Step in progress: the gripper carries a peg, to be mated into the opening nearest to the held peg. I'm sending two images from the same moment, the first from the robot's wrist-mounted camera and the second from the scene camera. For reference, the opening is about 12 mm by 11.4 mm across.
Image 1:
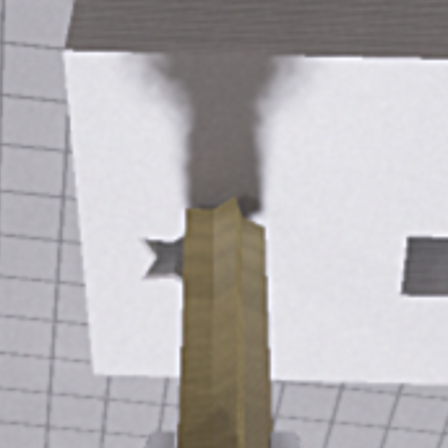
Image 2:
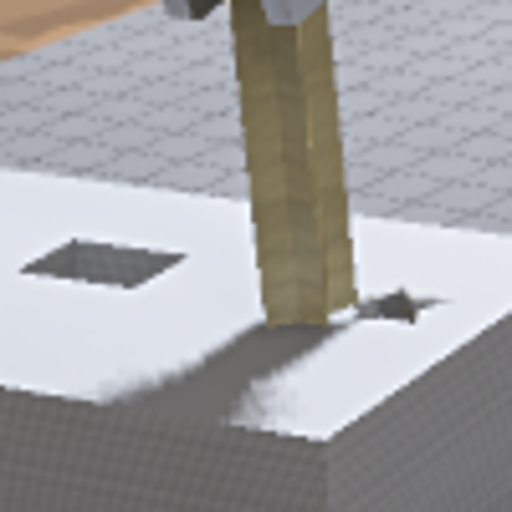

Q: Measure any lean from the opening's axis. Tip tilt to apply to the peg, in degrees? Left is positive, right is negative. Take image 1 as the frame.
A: -2°

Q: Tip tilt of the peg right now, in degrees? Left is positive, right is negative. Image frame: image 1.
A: +2°

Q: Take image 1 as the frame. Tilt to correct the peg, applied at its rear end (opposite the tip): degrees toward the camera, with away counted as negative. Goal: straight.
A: -2°

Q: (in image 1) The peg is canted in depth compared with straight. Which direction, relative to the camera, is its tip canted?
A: Away from the camera

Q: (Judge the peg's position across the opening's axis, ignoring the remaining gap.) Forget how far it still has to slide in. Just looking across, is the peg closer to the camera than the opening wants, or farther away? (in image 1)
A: closer

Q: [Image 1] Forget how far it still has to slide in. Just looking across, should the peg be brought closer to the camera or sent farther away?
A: farther away

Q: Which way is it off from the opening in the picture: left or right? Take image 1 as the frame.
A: Right
